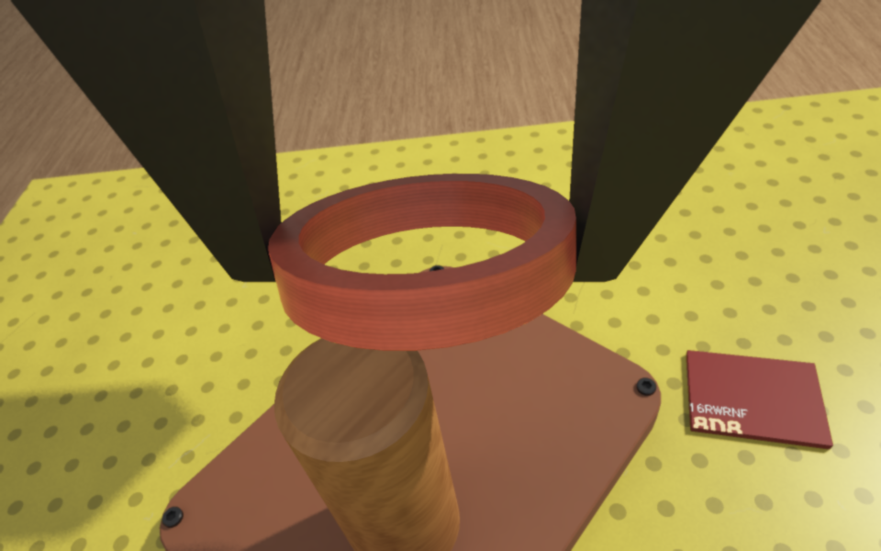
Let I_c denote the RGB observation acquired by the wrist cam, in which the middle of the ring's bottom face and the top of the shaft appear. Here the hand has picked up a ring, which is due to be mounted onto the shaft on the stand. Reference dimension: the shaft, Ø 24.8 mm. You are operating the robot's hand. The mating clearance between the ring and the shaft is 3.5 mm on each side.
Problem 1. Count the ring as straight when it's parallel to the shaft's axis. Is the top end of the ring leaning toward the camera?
No
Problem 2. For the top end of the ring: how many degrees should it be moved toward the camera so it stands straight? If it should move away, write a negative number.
+20°
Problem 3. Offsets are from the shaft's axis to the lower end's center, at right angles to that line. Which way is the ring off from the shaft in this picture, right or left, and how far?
Right, 15 mm
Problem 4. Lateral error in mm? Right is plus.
15 mm
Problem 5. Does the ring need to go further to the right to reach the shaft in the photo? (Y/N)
N
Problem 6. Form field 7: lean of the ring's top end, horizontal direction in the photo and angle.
Right, 6°
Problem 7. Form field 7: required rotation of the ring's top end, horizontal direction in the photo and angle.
Left, 6°
